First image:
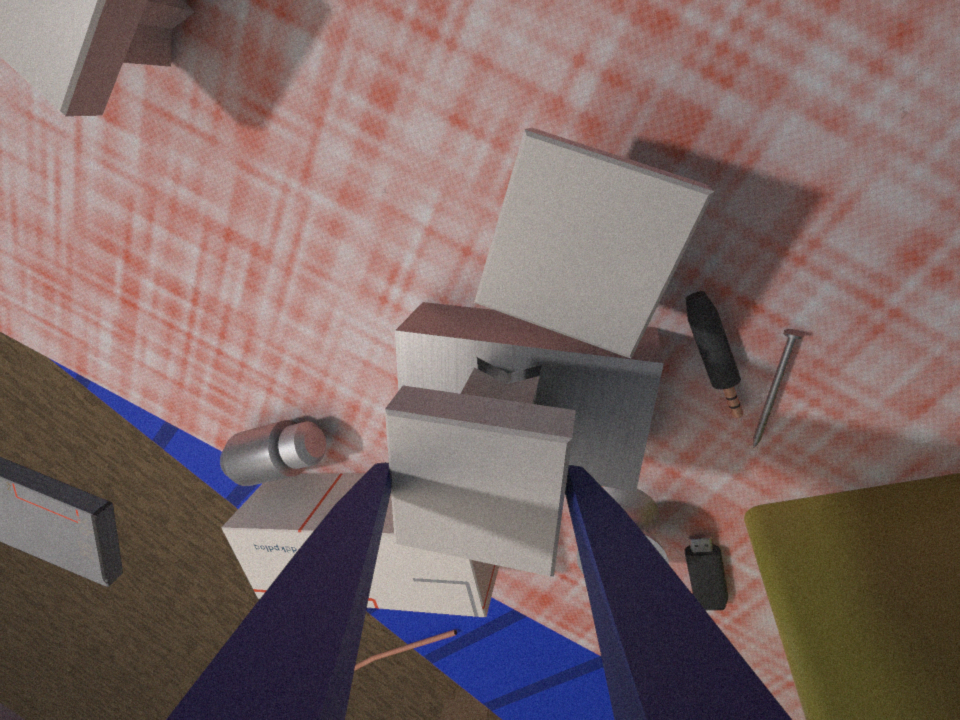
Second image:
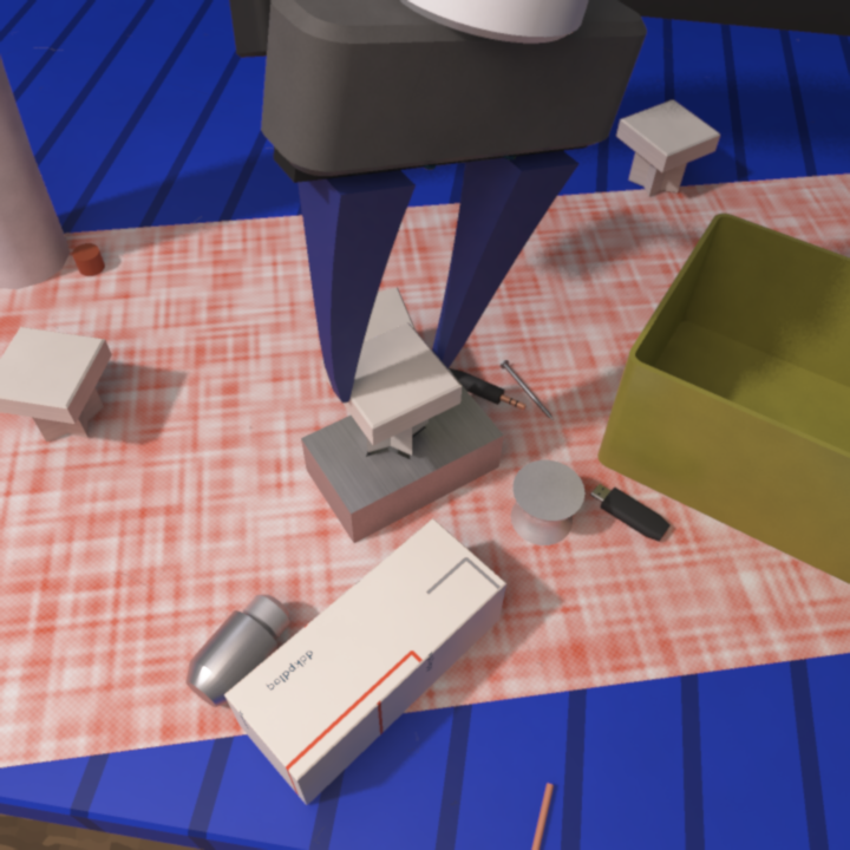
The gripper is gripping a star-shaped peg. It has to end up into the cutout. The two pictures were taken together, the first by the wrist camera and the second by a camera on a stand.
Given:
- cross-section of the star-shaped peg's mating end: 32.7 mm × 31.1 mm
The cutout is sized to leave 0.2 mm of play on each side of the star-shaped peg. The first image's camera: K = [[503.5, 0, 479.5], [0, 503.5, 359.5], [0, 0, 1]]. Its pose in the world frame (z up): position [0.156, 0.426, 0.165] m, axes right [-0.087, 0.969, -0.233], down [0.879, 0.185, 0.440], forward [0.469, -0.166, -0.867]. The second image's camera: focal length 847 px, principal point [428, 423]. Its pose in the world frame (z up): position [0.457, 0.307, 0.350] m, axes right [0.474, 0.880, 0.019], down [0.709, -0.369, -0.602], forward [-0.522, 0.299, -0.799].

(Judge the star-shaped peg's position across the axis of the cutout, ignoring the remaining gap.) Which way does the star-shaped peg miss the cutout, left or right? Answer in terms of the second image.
right
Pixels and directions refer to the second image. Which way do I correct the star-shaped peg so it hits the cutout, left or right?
left
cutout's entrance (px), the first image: [506, 399]
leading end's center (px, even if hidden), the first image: [505, 408]
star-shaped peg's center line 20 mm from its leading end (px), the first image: [491, 444]
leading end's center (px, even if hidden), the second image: [392, 431]
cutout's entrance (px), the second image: [391, 433]
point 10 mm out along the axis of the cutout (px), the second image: [390, 421]
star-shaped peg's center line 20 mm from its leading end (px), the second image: [392, 404]
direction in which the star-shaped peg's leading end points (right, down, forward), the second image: [-0.02, 0.60, 0.80]
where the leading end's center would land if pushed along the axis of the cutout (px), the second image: [392, 435]
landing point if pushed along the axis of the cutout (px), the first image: [507, 402]
